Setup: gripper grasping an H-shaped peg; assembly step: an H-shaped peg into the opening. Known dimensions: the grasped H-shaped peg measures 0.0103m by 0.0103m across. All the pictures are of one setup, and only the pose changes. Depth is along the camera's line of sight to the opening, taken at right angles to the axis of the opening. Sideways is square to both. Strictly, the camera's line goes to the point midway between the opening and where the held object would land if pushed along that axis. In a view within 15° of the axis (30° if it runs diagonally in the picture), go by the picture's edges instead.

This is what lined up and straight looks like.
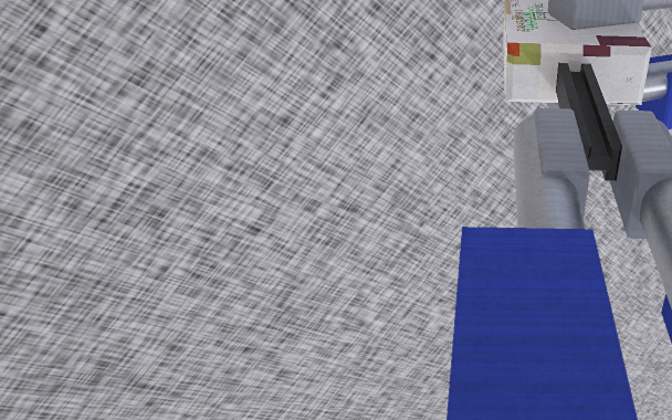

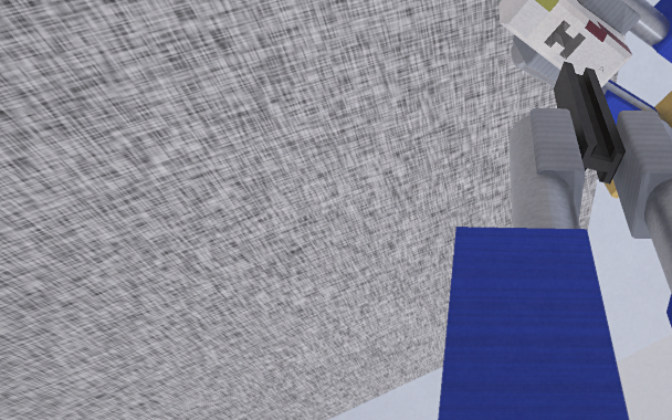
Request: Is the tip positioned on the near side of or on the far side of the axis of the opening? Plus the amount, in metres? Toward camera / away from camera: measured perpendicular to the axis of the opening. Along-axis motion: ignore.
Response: Far side, 0.004 m
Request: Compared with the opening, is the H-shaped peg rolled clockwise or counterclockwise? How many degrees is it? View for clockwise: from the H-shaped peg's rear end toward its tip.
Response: Counterclockwise, 23°

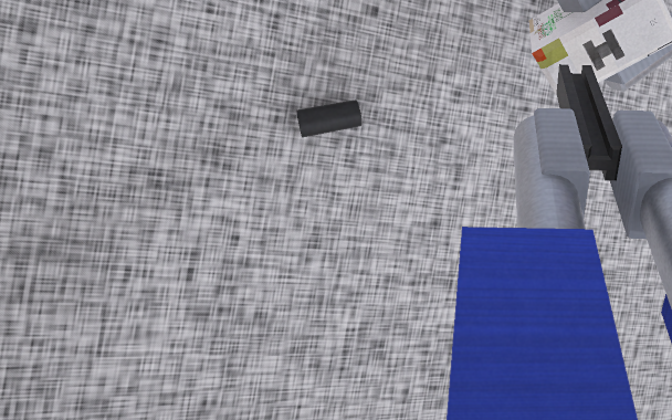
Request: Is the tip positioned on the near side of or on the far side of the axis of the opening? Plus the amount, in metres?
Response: Far side, 0.002 m
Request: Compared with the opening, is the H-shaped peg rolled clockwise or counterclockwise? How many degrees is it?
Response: Clockwise, 33°

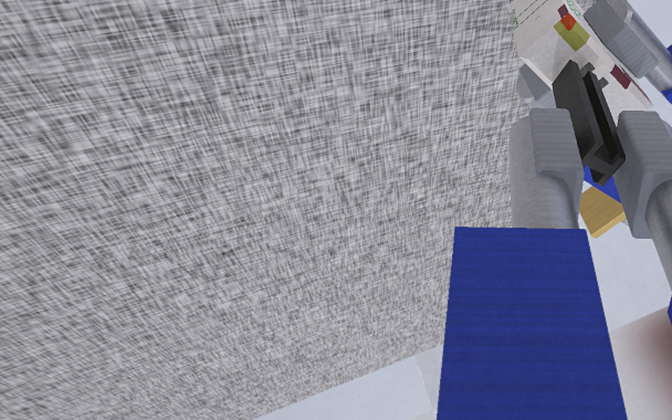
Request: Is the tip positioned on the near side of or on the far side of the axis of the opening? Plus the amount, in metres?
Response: Near side, 0.004 m
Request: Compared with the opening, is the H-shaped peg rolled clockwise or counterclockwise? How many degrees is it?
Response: Counterclockwise, 15°

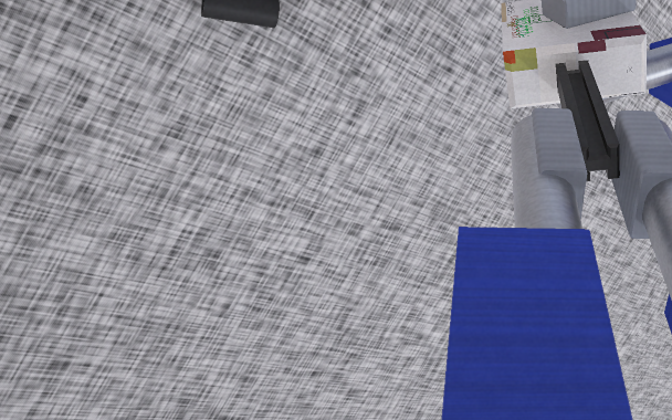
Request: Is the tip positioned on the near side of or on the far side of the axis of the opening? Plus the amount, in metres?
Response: 0.000 m
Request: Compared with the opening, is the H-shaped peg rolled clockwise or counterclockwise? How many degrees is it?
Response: 0°
